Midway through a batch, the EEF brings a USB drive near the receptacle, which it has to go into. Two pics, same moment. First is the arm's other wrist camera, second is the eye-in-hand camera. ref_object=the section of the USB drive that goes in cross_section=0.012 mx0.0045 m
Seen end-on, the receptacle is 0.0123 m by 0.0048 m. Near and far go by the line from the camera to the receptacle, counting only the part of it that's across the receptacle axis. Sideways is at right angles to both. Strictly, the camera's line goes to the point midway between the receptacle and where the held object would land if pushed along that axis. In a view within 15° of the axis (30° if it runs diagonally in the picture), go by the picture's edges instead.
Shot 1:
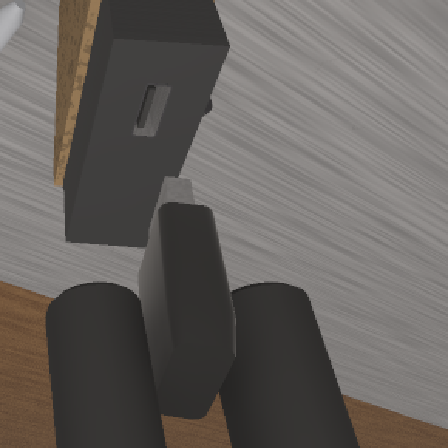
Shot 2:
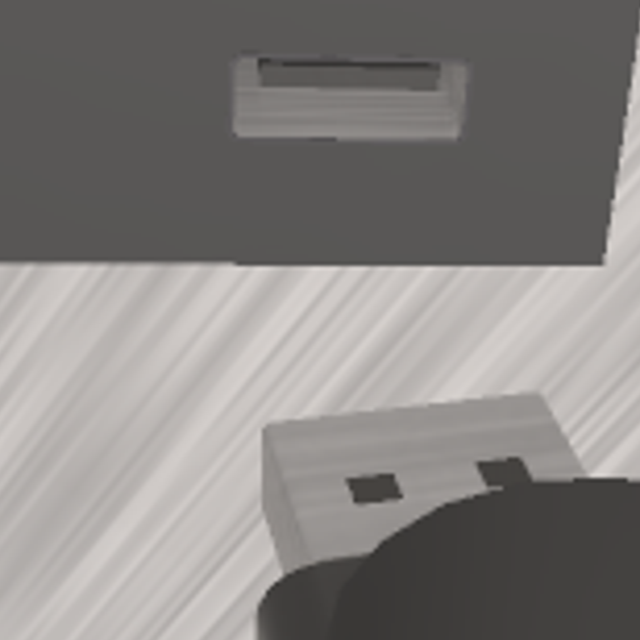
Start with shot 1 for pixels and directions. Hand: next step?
Swing the USB drive's tail end 10 deg to the far side, pivoting on its leading end. Then guide it straight in.
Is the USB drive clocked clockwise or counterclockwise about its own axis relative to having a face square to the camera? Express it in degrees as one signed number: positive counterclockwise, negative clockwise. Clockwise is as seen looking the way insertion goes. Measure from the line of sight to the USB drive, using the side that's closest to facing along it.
-20
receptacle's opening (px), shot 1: [151, 111]
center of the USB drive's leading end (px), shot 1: [168, 205]
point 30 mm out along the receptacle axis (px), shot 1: [169, 208]
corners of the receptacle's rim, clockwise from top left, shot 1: [147, 84], [171, 86], [154, 136], [132, 135]
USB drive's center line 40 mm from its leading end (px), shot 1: [189, 368]
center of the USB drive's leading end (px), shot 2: [402, 448]
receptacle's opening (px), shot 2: [350, 100]
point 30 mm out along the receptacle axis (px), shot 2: [403, 460]
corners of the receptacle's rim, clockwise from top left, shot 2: [235, 57], [468, 63], [460, 140], [232, 136]
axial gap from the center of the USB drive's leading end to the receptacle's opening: 29.2 mm
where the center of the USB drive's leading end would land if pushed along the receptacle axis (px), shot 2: [351, 100]
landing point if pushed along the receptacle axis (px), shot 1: [151, 111]
